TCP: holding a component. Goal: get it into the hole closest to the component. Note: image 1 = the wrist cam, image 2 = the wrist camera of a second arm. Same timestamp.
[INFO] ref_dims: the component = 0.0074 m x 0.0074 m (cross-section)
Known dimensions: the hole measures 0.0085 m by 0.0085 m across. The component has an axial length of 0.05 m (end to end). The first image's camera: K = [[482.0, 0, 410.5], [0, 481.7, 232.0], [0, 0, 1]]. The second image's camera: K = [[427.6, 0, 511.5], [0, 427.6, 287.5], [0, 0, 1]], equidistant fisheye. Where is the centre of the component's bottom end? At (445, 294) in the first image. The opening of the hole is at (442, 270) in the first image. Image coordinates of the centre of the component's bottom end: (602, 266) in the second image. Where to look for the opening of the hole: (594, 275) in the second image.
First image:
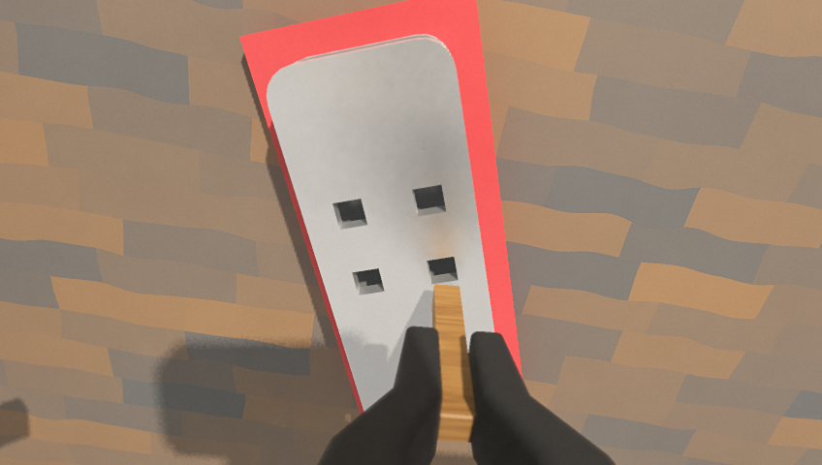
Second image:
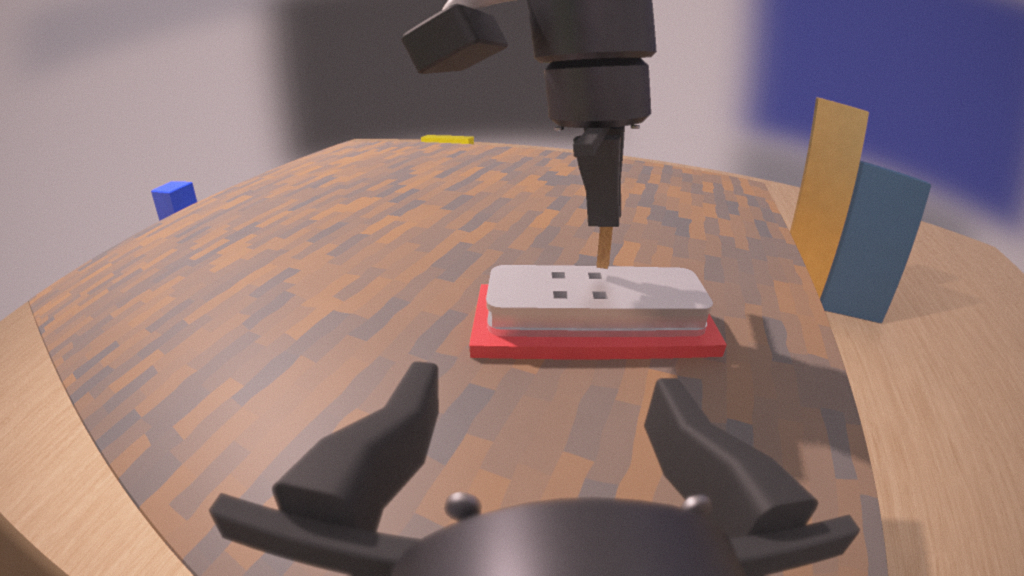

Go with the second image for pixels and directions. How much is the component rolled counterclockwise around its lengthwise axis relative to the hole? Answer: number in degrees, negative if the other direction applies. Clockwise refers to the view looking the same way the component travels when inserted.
-15
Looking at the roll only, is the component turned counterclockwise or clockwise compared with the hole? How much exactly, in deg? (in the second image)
15° clockwise
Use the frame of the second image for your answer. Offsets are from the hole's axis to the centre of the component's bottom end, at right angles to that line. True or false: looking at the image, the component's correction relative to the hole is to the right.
False
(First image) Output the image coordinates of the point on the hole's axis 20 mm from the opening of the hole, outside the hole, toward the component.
(445, 307)
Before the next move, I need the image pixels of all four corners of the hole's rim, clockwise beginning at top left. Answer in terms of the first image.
(426, 260), (454, 256), (458, 280), (431, 284)
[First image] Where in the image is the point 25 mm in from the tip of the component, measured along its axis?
(449, 349)
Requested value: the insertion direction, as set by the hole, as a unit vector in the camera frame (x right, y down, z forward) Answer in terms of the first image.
[0.02, -0.43, 0.90]
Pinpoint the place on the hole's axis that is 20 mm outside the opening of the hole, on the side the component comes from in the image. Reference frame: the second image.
(597, 247)
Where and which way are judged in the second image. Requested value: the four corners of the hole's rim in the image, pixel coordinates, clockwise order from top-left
(587, 272), (600, 272), (602, 279), (589, 278)
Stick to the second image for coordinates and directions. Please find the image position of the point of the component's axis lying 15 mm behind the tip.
(604, 244)
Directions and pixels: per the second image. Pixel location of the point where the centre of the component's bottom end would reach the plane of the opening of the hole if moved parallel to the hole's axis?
(601, 275)
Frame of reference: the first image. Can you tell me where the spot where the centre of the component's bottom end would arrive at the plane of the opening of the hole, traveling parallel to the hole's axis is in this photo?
(444, 282)
